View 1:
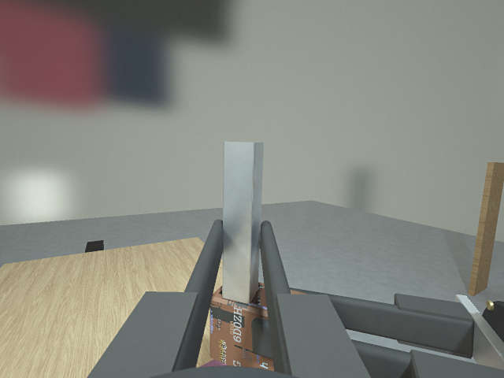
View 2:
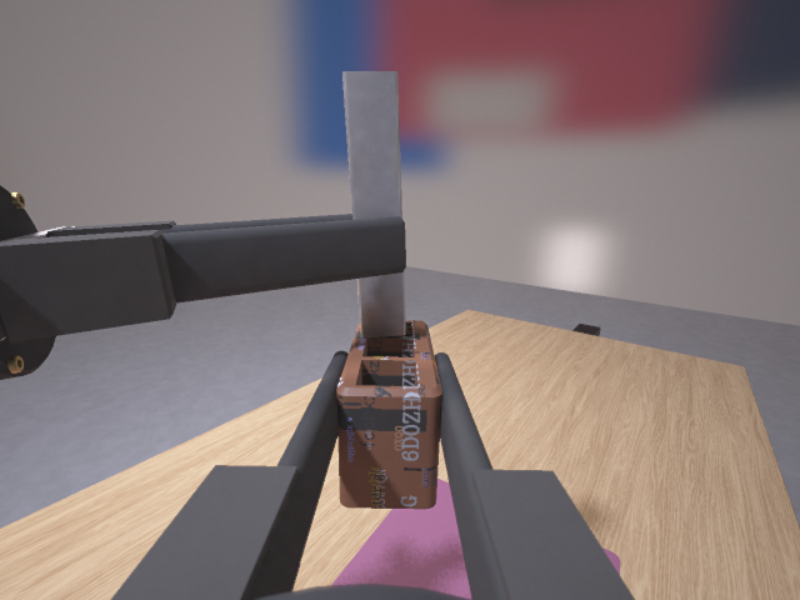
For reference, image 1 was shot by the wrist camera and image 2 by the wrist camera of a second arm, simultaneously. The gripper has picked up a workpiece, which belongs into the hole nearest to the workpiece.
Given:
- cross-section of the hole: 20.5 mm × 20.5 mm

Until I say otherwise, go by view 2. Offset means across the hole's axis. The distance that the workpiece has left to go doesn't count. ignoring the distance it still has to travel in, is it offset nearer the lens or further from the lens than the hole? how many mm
nearer the lens, 3.8 mm
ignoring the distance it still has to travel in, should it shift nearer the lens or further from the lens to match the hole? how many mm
further from the lens, 3.8 mm
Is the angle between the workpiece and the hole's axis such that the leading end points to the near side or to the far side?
far side
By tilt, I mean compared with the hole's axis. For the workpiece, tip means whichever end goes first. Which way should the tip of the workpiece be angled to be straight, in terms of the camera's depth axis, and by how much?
Toward the camera, 1.7°
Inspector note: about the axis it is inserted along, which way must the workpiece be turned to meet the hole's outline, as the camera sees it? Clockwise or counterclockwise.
clockwise
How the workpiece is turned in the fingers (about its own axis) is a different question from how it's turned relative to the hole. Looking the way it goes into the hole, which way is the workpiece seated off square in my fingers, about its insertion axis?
Clockwise
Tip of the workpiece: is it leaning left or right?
Right.
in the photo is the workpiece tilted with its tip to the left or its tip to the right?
right
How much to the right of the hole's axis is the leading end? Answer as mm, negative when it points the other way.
-3.9
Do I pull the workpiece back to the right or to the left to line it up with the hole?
right
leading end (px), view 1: (240, 292)
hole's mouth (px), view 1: (238, 289)
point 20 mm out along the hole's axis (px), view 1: (238, 263)
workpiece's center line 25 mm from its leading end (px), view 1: (241, 258)
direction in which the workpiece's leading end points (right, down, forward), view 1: [-0.03, 0.98, 0.19]
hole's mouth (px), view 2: (390, 328)
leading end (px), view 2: (382, 328)
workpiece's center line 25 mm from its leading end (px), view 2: (379, 275)
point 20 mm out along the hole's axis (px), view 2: (391, 286)
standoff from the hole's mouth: 1.1 mm
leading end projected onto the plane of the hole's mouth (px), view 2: (382, 331)
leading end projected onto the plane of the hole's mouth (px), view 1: (240, 293)
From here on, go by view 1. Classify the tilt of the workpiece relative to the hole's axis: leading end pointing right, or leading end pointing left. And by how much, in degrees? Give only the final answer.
left, 0.3 degrees
